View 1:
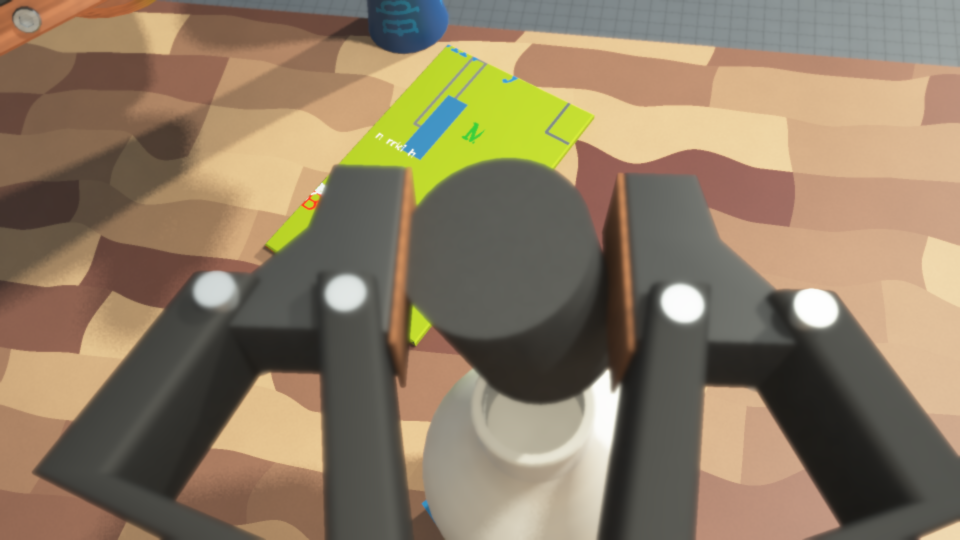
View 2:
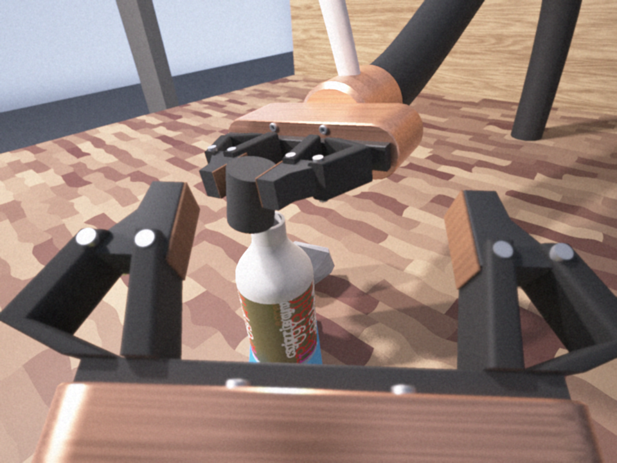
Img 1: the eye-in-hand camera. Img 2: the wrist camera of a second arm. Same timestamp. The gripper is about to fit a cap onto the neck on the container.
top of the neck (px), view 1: [533, 403]
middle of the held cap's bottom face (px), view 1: [543, 328]
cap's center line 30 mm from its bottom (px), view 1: [494, 245]
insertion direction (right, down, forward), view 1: [0.09, 0.46, 0.88]
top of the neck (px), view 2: [267, 219]
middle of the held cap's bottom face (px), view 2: [250, 219]
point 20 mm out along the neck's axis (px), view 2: [262, 187]
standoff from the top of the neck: 6 mm
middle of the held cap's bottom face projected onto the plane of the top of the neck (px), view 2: [252, 228]
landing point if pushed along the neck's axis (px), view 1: [544, 341]
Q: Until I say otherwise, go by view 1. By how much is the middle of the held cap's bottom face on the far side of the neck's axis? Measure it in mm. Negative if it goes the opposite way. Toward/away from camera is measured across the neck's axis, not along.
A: 10
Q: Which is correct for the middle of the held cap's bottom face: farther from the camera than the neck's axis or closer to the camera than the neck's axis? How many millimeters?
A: farther, 10 mm
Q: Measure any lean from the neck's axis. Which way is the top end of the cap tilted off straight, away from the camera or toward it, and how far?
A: Toward the camera, 2 degrees
